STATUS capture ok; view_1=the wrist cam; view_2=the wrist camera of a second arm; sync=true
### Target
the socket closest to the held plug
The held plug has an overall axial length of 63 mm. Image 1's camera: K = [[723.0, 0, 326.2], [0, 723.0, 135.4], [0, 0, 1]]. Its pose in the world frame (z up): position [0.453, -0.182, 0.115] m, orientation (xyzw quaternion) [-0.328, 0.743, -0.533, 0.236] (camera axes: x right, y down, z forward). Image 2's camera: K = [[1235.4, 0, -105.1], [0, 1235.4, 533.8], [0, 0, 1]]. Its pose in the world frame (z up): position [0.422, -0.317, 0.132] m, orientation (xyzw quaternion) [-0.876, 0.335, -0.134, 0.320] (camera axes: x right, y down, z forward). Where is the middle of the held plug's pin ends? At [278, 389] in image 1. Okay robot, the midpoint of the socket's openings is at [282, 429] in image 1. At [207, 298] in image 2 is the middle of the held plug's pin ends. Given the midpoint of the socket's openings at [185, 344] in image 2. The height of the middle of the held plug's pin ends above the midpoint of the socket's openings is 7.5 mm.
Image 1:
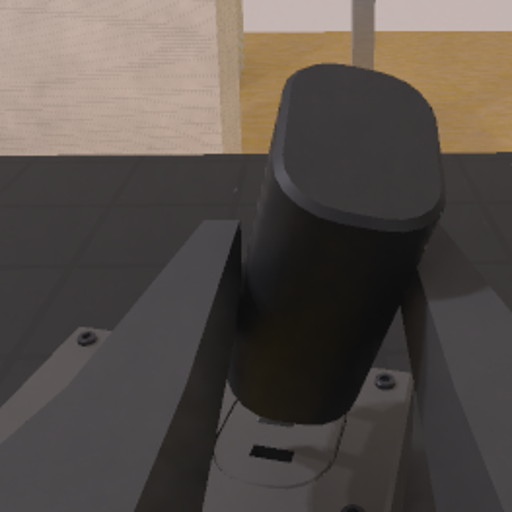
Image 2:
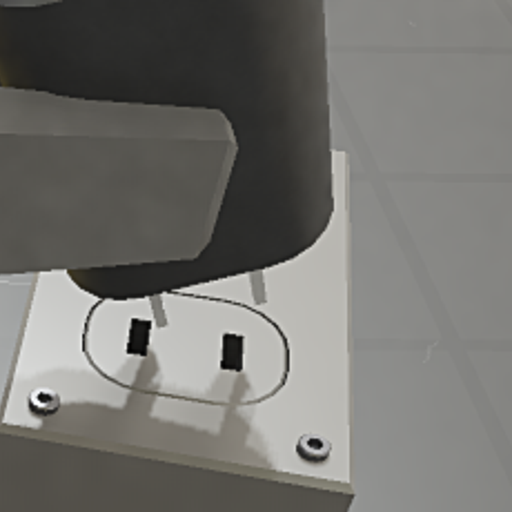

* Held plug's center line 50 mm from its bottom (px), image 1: [340, 200]
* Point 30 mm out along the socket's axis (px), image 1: [278, 286]
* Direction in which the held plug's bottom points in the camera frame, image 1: [-0.22, 0.75, 0.62]
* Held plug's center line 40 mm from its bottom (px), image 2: [163, 72]
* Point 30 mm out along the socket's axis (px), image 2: [236, 149]
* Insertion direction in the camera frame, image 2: [-0.02, 0.65, 0.76]
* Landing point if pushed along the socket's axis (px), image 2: [196, 341]
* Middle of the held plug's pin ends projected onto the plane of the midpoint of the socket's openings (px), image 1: [279, 423]
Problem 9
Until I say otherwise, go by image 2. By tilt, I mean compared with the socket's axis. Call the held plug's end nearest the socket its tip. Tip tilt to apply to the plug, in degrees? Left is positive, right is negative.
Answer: +15°
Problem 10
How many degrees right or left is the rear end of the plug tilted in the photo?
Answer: 15° left.
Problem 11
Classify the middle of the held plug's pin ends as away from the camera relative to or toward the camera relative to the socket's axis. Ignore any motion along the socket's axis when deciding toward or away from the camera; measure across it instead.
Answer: Away
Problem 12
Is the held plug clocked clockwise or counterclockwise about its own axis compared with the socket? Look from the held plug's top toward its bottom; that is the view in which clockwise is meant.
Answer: Counterclockwise
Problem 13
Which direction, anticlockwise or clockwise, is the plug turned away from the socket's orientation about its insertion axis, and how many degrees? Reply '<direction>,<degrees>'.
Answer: anticlockwise,13
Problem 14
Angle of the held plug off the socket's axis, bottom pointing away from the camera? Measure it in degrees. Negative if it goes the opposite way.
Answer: 19
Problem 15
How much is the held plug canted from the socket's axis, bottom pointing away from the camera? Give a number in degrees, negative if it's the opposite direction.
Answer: 19
